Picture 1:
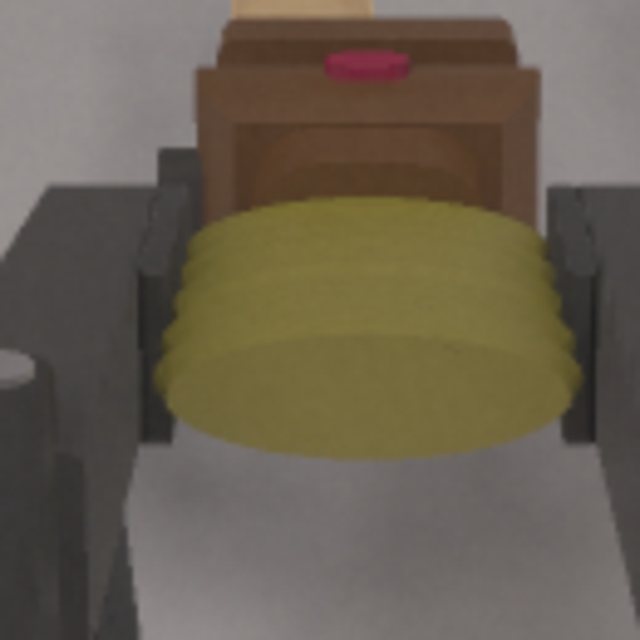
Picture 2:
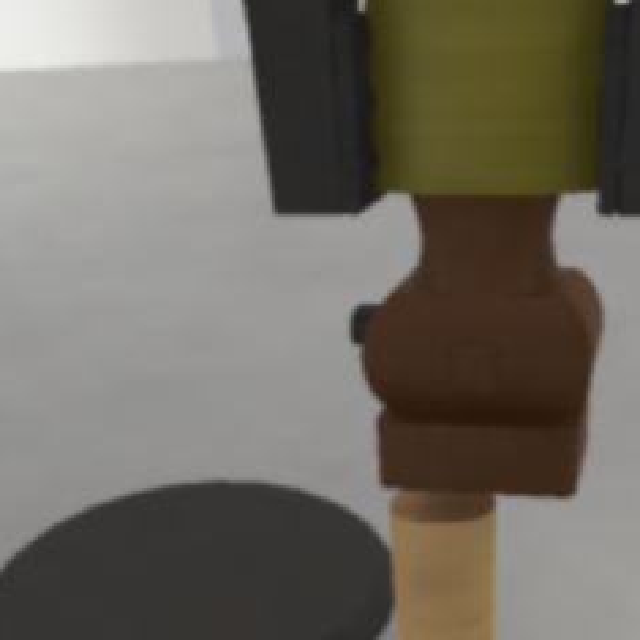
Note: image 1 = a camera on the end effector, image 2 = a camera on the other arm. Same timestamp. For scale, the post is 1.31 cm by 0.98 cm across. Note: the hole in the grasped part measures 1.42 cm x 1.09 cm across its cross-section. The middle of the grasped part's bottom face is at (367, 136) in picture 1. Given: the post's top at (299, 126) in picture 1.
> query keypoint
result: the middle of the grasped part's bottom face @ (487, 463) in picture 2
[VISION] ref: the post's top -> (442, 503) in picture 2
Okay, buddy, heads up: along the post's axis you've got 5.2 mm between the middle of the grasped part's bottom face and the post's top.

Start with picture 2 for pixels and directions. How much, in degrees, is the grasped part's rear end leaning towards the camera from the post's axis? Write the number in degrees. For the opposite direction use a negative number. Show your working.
If it were straight, the grasped part would be seen about 63° from end-on
It's seen about 68° from end-on
Its rear end leans 68 - 63 = 5° away from the camera, so its leading end points towards the camera
Final answer: -5

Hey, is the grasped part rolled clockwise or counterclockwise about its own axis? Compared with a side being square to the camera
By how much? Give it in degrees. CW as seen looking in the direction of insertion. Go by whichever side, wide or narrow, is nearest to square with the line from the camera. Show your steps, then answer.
Across its leading end, its midline runs from (395, 459) to (582, 467)
Square to the camera, that would run from (393, 464) to (582, 462)
So it's rolled about 9° clockwise
Final answer: 9° clockwise

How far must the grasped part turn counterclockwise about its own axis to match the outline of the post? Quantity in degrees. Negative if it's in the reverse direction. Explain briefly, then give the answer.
Across its leading end, its midline runs from (395, 459) to (582, 467)
Matched to the post, that would run from (393, 467) to (581, 459)
So it's rolled about 14° clockwise
Final answer: 14

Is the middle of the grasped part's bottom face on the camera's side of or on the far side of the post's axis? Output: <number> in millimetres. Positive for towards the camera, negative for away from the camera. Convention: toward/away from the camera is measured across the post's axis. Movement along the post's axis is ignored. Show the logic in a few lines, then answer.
Picture 2: leading end at (487, 463), post at (442, 503)
Picture 1: leading end at (367, 136), post at (299, 126)
Let g be the gap along the axis, d the offset away from picture 2's camera, and s the offset to the right in picture 2
s ≈ 5.5 mm
In picture 2 it looks 4.6 mm out along the axis: 0.87 g + 0.49 d - 0.01 s = 4.6
In picture 1 it looks 0.6 mm out along the axis: 0.35 g - 0.92 d - 0.19 s = 0.6
Solving: g = 5.2 mm, d = 0.2 mm
Final answer: -0.2

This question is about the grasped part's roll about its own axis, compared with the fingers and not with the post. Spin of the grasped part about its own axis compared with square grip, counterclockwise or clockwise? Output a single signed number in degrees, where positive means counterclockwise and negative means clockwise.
0

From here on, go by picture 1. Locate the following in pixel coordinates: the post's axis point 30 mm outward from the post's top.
(296, 277)

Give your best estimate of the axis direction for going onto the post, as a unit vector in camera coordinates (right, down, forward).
[-0.02, -0.36, 0.93]

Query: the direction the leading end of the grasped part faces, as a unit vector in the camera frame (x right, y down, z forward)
[0.00, -0.27, 0.96]

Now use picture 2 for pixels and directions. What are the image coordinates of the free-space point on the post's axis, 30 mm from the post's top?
(436, 257)

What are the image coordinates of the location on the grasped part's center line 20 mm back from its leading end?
(487, 294)

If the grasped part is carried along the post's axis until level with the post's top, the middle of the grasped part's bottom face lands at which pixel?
(487, 501)

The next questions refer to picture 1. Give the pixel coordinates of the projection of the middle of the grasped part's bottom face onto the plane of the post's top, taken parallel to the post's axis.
(366, 113)

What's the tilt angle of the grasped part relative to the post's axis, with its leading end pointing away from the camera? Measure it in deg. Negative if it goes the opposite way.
6

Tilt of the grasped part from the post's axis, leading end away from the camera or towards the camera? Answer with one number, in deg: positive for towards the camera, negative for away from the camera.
-6

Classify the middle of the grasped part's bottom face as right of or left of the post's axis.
right

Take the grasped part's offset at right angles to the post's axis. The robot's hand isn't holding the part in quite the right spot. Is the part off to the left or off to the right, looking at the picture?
It's off to the right.
